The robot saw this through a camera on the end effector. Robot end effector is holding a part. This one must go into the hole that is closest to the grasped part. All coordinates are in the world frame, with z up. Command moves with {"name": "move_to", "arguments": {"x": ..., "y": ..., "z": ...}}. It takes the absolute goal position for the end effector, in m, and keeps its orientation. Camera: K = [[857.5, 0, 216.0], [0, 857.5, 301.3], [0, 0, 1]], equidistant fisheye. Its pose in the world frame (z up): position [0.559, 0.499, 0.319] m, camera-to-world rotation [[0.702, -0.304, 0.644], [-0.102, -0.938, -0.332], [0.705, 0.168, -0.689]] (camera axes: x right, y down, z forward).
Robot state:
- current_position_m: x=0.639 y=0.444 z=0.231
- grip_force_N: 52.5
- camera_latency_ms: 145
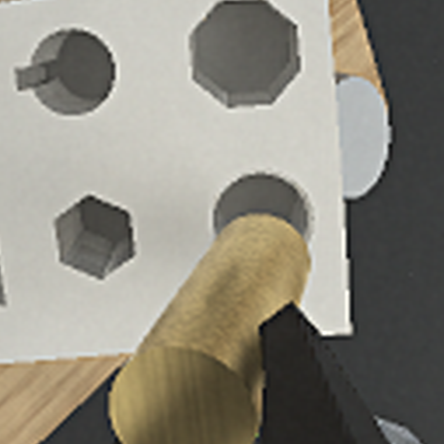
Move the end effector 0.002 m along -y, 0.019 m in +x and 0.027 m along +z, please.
{"name": "move_to", "arguments": {"x": 0.658, "y": 0.442, "z": 0.258}}
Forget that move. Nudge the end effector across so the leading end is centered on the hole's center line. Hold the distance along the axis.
{"name": "move_to", "arguments": {"x": 0.640, "y": 0.448, "z": 0.232}}
